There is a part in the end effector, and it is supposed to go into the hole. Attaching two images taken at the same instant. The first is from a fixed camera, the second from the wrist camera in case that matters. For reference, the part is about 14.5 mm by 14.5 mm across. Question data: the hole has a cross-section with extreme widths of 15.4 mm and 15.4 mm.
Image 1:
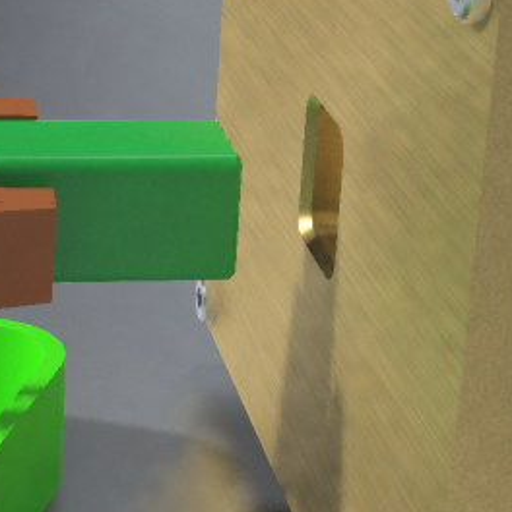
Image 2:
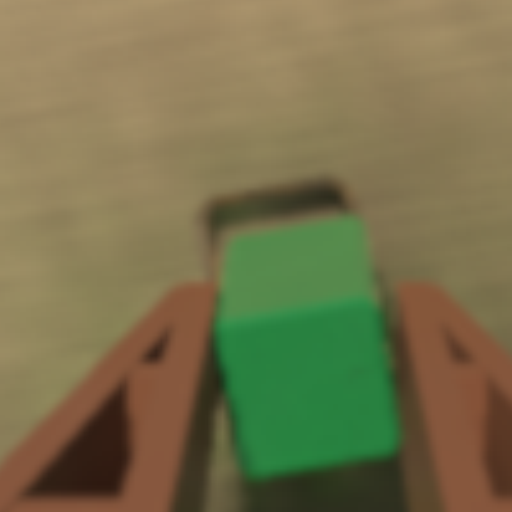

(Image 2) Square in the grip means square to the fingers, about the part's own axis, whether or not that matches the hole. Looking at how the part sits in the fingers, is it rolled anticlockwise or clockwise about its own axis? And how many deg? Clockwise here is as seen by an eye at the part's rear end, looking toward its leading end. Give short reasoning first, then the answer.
Across its leading end, its midline runs from [243, 304] to [371, 282]
Square in the fingers, that would run from [242, 293] to [372, 293]
So it's rolled about 10° anticlockwise
So: anticlockwise, 10 degrees
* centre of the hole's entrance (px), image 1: [320, 185]
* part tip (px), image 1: [227, 198]
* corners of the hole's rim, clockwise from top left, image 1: [309, 99], [341, 141], [331, 274], [300, 225]
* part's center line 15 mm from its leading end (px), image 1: [91, 199]
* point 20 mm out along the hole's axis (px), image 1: [142, 187]
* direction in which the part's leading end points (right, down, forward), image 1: [0.99, -0.01, 0.17]
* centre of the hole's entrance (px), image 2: [284, 266]
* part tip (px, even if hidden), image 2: [307, 293]
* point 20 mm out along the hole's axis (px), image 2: [282, 314]
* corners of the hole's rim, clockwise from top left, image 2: [200, 210], [342, 184], [367, 322], [228, 346]
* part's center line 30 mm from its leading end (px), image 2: [306, 378]
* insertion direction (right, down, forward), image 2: [0.00, -0.28, 0.96]
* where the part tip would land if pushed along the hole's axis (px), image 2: [307, 268]
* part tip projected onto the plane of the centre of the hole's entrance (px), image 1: [324, 197]
